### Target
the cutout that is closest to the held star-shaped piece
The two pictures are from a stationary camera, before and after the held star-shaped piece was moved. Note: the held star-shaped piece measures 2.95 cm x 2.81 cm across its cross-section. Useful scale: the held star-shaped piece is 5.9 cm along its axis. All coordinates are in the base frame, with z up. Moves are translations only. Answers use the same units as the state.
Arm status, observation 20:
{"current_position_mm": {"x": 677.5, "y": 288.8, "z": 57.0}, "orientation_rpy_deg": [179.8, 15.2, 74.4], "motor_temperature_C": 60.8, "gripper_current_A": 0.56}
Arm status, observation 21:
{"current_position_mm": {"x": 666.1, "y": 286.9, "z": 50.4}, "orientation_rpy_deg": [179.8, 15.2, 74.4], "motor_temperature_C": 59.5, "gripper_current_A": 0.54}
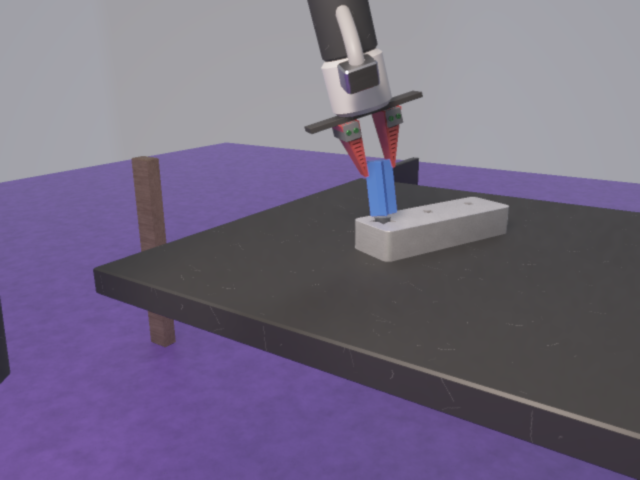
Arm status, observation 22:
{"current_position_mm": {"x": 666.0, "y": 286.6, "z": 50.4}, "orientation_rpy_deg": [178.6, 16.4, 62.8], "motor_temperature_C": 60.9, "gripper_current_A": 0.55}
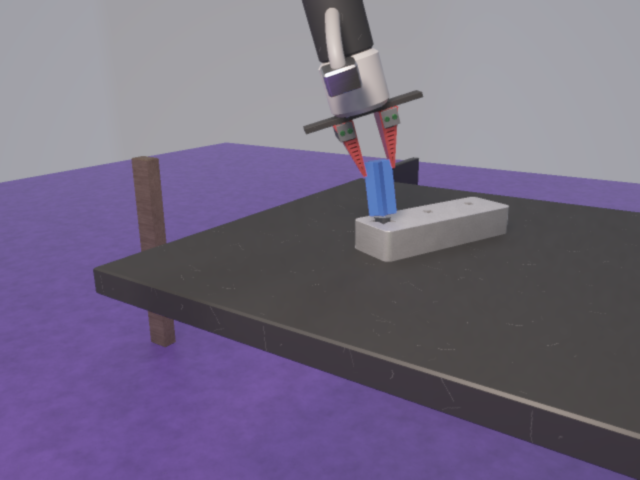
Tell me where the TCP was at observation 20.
{"x": 677.5, "y": 288.8, "z": 57.0}
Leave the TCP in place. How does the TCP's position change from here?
{"x": 0.0, "y": 0.0, "z": 0.0}
